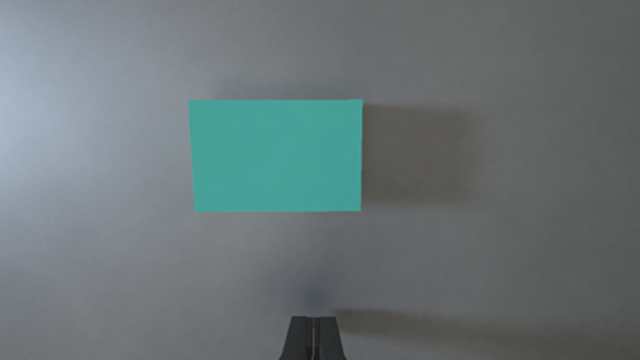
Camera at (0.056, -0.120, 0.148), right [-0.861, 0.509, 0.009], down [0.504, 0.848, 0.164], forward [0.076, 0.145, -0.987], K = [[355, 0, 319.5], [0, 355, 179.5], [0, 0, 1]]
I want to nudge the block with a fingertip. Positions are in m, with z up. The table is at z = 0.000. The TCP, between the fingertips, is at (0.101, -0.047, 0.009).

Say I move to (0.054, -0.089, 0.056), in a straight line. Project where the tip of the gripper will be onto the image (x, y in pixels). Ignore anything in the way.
(382, 220)

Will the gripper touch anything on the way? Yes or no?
No
